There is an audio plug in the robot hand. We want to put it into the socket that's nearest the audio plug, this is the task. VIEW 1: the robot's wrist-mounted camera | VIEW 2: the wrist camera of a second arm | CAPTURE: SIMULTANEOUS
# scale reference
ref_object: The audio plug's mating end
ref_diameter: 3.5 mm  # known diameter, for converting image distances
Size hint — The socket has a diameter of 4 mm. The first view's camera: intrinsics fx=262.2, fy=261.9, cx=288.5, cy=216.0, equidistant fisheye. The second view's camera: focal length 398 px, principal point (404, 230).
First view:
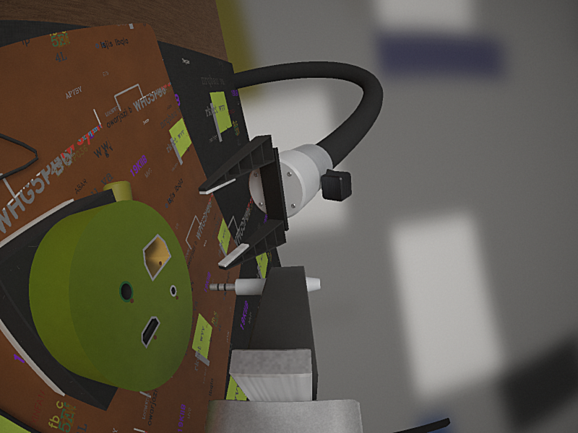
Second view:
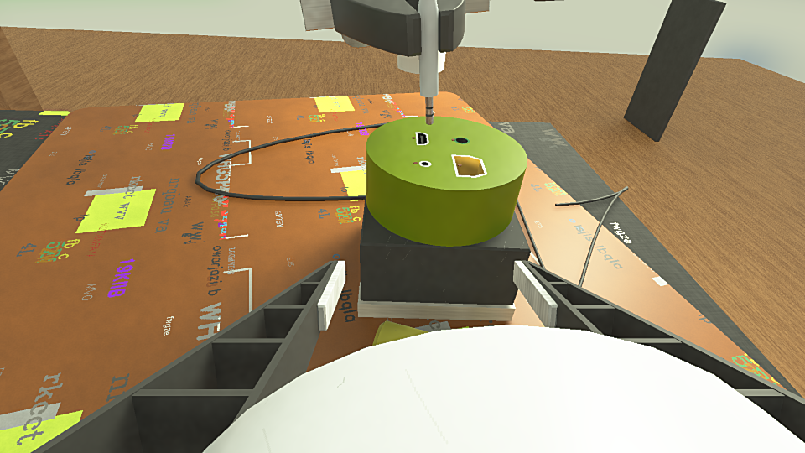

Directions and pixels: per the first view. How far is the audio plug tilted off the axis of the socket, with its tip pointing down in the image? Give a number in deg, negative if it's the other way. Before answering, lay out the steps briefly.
Tip at (210, 287)
50 mm back along its center line: (312, 284)
If it were straight, that would be at (311, 276)
The difference has a component of 7.8 px down in the image
At about 2.14 px/mm, that's 7.8 / 2.14 = 3.6 mm
Its back end leans asin(3.6 / 50) = 4° that way, so its tip points up in the image
=> -4
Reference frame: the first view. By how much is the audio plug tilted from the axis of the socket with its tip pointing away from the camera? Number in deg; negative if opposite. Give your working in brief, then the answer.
If it were straight, the audio plug would be seen about 64° from end-on
It's seen about 70° from end-on
Its back end leans 70 - 64 = 6° farther from the camera, so its tip points closer to the camera
=> -6
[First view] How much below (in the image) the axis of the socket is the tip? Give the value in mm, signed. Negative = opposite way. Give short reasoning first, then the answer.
Tip at (210, 287), socket at (173, 290)
Gap along the axis ≈ 21.5 mm
Pushed straight in, it lands at (174, 289)
Its miss has a component of 1.5 px up in the image
Scale that way ≈ 1.89 px/mm
Offset = 1.5 / 1.89 = 0.8 mm
=> -0.8
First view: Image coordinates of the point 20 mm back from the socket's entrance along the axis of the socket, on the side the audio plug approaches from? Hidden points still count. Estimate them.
(206, 288)
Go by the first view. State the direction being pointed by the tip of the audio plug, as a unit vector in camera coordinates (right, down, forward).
[-1.00, 0.06, 0.04]
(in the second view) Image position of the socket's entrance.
(425, 163)
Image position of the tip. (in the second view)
(429, 123)
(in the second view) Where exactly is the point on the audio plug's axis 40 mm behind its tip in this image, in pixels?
(428, 29)
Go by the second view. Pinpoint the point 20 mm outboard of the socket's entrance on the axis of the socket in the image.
(429, 125)
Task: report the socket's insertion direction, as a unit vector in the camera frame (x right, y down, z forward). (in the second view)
[-0.06, 0.79, 0.61]
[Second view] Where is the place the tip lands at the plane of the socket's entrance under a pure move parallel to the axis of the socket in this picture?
(425, 165)
